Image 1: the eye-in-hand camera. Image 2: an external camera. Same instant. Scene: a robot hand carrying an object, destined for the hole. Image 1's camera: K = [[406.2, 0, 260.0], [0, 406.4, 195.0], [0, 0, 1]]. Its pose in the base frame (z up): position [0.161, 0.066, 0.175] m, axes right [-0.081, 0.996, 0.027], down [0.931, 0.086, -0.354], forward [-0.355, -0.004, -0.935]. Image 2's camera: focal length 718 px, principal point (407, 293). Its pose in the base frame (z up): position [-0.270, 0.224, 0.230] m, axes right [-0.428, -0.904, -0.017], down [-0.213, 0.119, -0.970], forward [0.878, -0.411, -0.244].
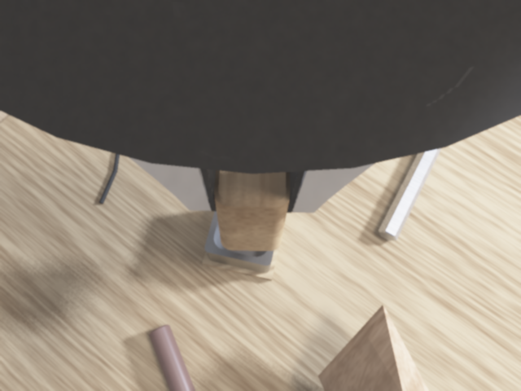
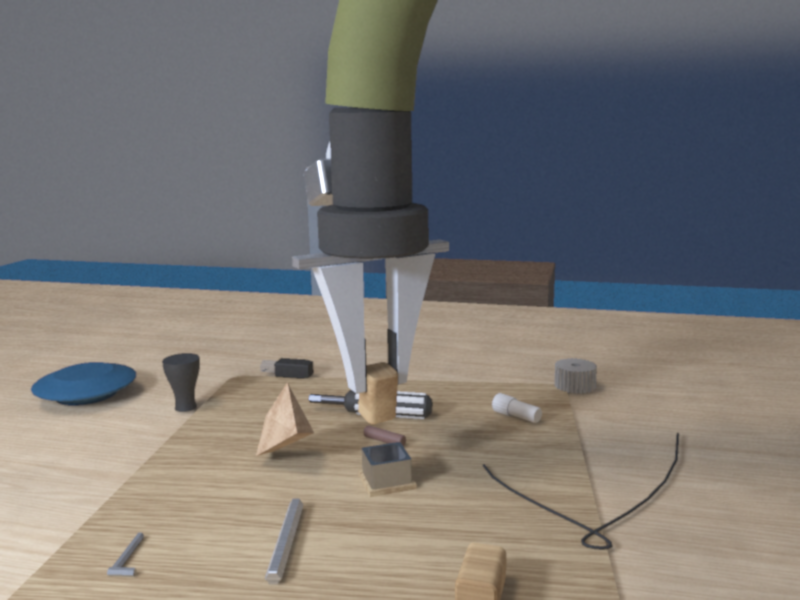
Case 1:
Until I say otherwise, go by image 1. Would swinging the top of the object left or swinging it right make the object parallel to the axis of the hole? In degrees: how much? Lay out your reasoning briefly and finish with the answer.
Tip at (251, 224)
30 mm back along its center line: (252, 176)
If it were straight, that would be at (251, 191)
The difference has a component of 0.8 px right
At about 3.74 px/mm, that's 0.8 / 3.74 = 0.2 mm
Its top leans asin(0.2 / 30) = 0° that way
Final answer: 0 degrees
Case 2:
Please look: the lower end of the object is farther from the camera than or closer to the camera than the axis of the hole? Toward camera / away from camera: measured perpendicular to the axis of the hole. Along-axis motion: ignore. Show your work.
Image 1: tip at (251, 224), hole at (244, 226)
Image 2: tip at (377, 415), hole at (386, 453)
Let g be the gap along the axis, d the offset away from image 1's camera, and s the offset to the right in image 1
s ≈ 2.3 mm
In image 1 it looks 0.7 mm out along the axis: 0.28 g + 0.96 d - 0.02 s = 0.7
In image 2 it looks 23.9 mm out along the axis: 0.89 g - 0.39 d - 0.21 s = 23.9
Solving: g = 24.6 mm, d = -6.4 mm
Final answer: Closer
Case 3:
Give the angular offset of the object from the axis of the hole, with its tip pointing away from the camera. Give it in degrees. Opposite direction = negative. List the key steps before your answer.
If it were straight, the object would be seen about 17° from end-on
It's seen about 25° from end-on
Its top leans 25 - 17 = 8° farther from the camera, so its tip points closer to the camera
Final answer: -8
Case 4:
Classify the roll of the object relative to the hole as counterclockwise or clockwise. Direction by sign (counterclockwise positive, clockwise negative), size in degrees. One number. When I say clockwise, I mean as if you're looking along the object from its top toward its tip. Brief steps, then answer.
Across its tip, its midline runs from (225, 223) to (277, 224)
Matched to the hole, that would run from (226, 218) to (276, 229)
So it's rolled about 12° counterclockwise
Final answer: 12
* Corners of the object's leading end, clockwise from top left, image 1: (226, 200), (277, 201), (277, 249), (223, 248)
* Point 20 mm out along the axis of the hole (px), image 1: (244, 210)
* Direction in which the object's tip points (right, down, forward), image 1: [-0.03, 0.49, 0.87]
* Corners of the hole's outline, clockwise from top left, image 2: (365, 448), (397, 443), (407, 458), (373, 463)
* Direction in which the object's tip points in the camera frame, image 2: [-0.05, 0.93, 0.37]
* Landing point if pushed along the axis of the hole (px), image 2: (378, 450)
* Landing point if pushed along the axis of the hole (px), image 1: (250, 242)
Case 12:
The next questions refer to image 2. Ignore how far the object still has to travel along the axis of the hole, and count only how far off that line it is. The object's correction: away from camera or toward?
Toward the camera.
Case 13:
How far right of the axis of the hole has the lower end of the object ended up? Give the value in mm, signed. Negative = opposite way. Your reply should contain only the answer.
-5.1
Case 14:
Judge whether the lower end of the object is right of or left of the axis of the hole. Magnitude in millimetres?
Left, 5.1 mm
